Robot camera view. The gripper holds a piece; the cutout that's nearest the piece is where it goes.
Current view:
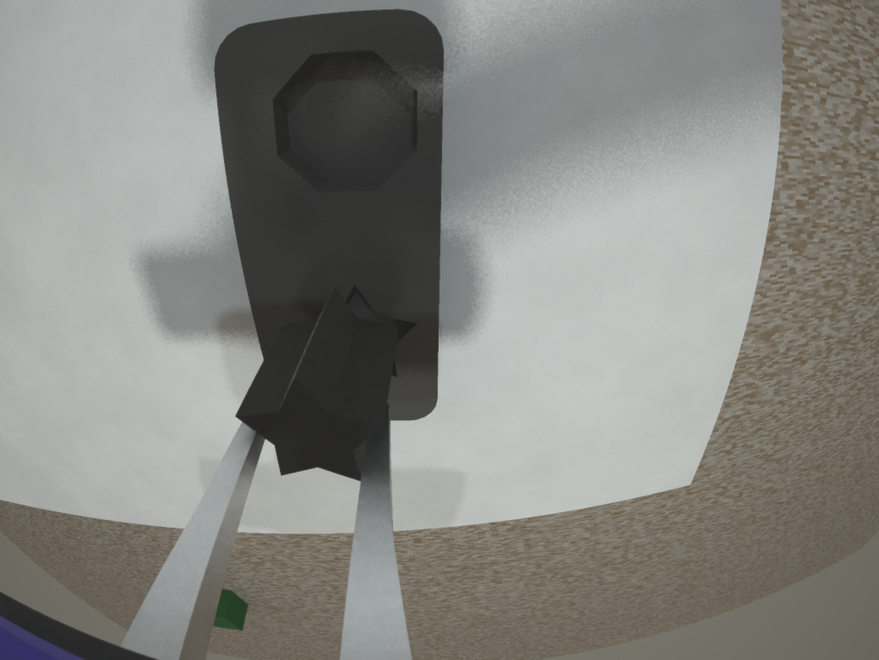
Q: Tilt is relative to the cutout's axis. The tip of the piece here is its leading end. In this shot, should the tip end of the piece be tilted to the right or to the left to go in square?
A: It should be tilted to the left.
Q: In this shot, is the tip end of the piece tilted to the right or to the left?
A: It's tilted to the right.
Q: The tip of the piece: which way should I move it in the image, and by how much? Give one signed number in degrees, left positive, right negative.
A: 2°
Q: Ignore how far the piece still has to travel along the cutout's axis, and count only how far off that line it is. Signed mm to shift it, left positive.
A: -6.0 mm
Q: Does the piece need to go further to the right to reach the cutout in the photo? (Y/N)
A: Y
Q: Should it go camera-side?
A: No.
